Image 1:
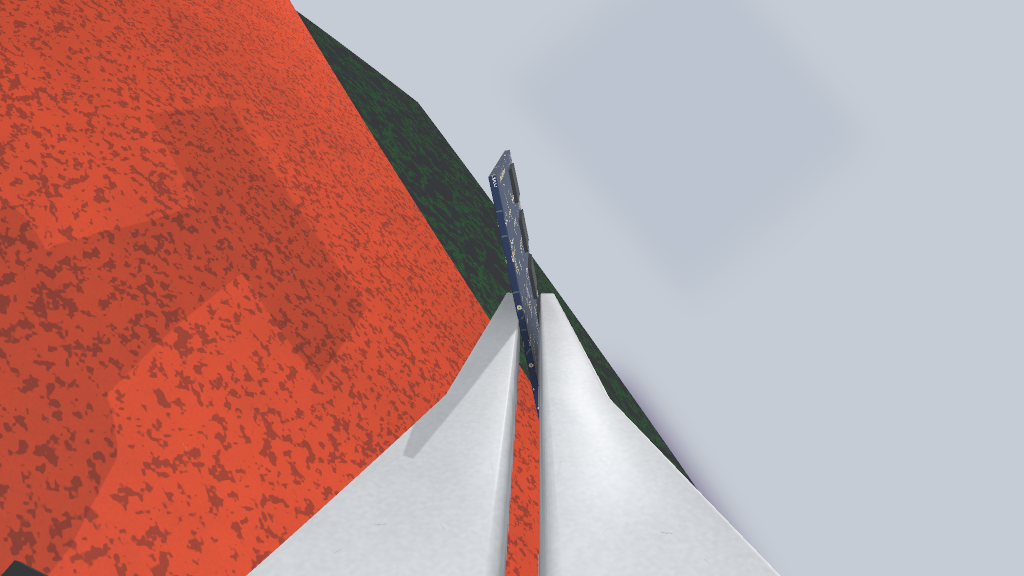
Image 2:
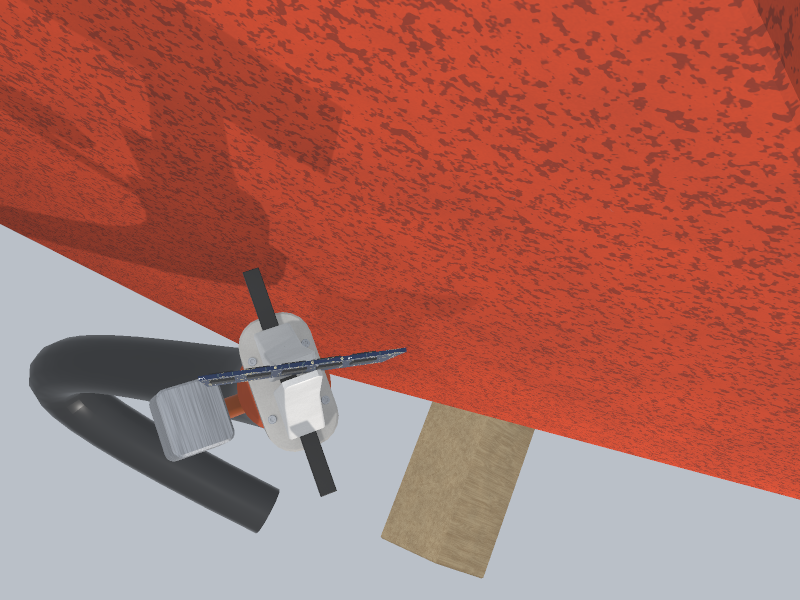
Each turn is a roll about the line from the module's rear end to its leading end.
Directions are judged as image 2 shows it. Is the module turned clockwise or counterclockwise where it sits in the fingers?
Clockwise
